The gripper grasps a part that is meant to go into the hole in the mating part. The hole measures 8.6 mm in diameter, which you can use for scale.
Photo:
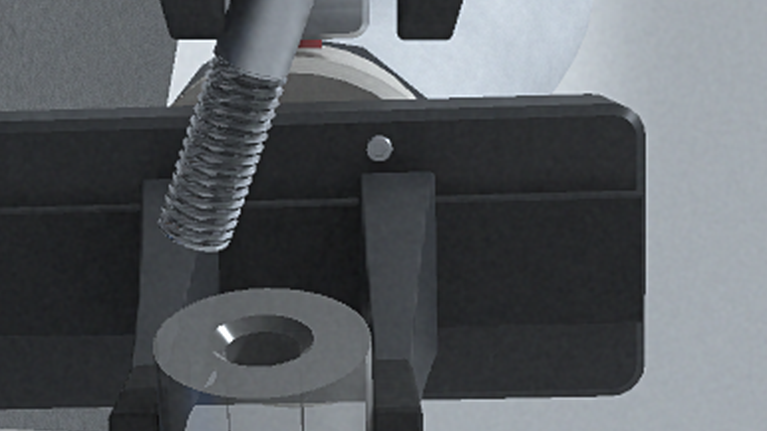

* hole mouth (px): (262, 339)
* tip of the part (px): (193, 233)
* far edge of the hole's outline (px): (260, 320)
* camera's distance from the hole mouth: 17.0 cm
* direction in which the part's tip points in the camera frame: [-0.31, 0.86, 0.40]
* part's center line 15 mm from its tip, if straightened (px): (183, 98)
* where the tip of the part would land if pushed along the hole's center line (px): (201, 359)
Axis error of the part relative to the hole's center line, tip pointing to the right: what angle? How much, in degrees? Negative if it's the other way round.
-20
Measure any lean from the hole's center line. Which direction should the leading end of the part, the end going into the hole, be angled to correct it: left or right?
right
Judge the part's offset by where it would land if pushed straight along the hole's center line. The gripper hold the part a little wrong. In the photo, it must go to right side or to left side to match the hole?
Right side
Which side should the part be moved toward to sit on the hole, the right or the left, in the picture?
right
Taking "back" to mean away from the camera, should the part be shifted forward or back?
back
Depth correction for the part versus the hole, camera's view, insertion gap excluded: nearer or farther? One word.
farther
